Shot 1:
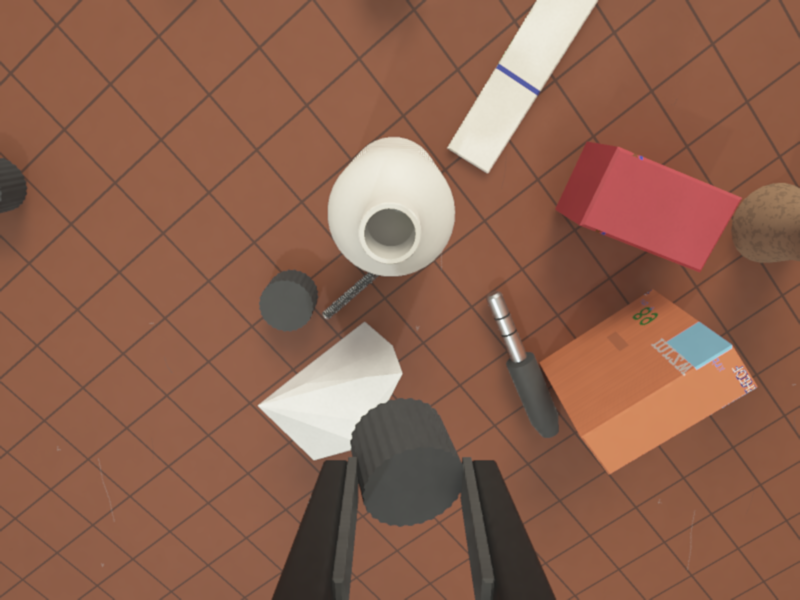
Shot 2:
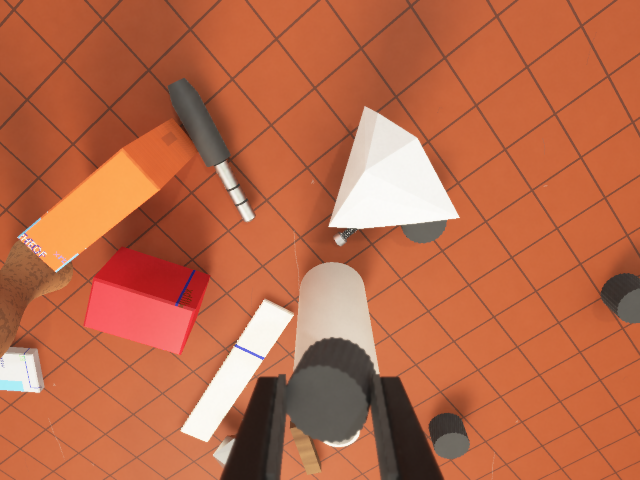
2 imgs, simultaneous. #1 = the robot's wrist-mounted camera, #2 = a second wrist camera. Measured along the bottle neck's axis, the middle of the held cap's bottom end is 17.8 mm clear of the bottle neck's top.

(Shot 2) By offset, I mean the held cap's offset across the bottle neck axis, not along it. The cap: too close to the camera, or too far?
Too close

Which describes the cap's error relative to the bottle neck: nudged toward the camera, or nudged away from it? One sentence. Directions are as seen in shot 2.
It's nudged toward the camera.

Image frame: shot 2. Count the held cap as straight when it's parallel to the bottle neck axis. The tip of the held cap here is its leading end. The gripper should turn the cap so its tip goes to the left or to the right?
So the tip goes to the left.

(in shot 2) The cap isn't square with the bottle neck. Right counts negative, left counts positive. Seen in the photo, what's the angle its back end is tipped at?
13°

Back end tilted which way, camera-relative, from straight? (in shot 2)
Toward the camera.

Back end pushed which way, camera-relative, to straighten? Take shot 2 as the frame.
Away from the camera.
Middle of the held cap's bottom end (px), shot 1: (397, 436)
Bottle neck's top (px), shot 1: (389, 234)
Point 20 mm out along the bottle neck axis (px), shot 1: (388, 256)
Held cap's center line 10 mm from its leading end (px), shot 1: (408, 470)
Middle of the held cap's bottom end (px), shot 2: (337, 372)
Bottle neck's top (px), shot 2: (338, 432)
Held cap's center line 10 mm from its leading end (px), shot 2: (329, 393)
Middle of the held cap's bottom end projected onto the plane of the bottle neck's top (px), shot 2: (335, 332)
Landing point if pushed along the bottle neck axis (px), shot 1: (397, 396)
